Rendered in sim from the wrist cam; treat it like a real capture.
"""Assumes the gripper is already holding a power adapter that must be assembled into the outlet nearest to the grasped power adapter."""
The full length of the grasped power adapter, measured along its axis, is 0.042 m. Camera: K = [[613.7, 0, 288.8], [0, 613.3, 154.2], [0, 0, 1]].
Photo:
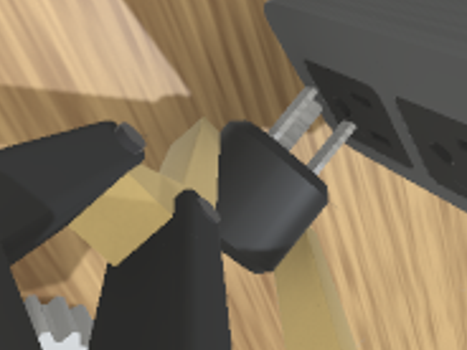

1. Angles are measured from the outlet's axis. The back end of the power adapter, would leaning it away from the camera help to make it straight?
No

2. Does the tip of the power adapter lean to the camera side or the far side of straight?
It leans to the camera side, by 8°.

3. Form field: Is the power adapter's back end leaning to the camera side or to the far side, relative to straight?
The back end leans 8° to the far side.

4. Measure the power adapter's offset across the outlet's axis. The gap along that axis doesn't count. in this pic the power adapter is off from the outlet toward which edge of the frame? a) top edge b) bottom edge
a

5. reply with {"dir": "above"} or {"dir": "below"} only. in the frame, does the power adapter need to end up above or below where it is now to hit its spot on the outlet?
{"dir": "below"}

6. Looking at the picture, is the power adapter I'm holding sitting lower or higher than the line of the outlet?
higher

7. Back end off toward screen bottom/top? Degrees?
Toward screen bottom, 9°

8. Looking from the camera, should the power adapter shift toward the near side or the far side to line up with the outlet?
Near side

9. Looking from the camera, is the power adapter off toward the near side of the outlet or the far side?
Far side

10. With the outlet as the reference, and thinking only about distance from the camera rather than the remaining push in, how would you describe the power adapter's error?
Further from the camera than the target
